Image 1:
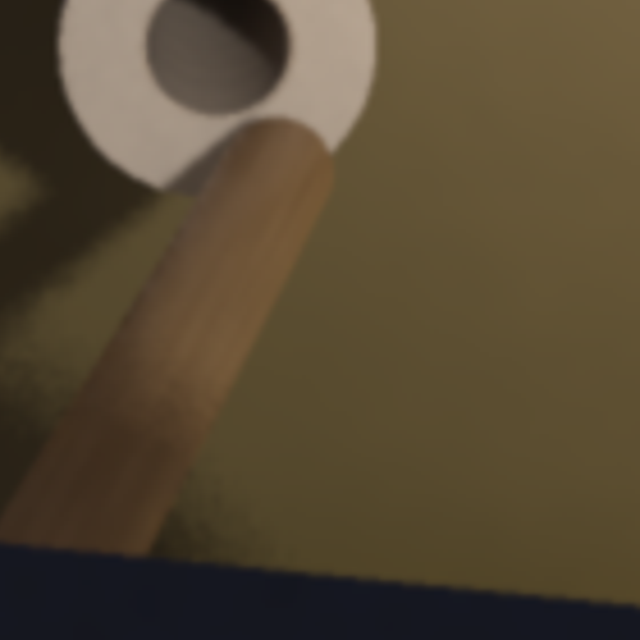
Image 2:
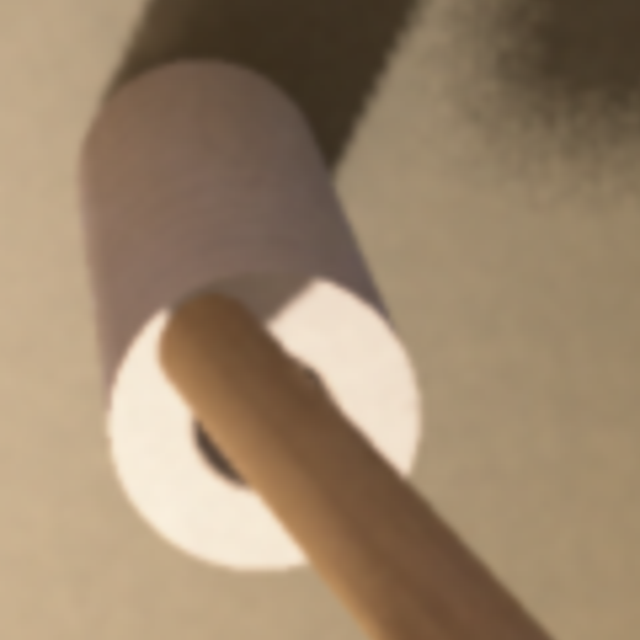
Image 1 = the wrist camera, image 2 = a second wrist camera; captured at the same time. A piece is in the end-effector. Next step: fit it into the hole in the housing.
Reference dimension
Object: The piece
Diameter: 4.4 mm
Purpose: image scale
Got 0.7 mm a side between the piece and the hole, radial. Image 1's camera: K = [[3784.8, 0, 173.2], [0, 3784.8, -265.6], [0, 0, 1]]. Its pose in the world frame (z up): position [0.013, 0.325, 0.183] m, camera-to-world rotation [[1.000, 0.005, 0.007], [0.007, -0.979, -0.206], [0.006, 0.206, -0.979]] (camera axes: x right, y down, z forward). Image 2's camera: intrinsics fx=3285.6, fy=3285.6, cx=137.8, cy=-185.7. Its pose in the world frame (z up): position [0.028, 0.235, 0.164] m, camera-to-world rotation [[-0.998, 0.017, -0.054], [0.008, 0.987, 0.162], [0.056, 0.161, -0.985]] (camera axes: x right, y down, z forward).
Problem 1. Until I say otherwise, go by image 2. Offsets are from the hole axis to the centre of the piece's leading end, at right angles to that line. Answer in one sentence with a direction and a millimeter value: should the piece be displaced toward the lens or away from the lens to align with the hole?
It should be displaced 4.6 mm away from the lens.

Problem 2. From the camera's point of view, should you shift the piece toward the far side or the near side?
The far side

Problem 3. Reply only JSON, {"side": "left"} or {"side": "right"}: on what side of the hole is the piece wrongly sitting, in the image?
{"side": "left"}

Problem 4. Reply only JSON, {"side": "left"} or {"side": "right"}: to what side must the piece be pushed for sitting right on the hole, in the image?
{"side": "right"}

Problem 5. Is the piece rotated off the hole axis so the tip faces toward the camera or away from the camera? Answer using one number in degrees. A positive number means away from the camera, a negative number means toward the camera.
-3.6

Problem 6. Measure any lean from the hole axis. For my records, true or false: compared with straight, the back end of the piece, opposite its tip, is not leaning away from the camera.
False

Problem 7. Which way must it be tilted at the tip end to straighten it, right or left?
right

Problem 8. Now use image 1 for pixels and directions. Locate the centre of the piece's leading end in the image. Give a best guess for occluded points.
(279, 169)

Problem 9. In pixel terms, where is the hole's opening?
(217, 48)

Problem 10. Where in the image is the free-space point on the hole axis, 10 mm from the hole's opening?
(222, 124)

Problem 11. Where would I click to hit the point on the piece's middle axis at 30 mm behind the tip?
(124, 448)

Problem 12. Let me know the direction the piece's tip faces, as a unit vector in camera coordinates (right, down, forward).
[0.19, -0.19, 0.96]

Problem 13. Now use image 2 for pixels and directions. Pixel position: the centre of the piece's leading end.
(210, 346)

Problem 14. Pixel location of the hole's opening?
(264, 421)

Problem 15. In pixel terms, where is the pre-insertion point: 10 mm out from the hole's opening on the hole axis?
(289, 512)

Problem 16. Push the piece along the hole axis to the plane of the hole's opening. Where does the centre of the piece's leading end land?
(204, 324)

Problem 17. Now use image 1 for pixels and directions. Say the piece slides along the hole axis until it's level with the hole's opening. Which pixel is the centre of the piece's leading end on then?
(277, 147)
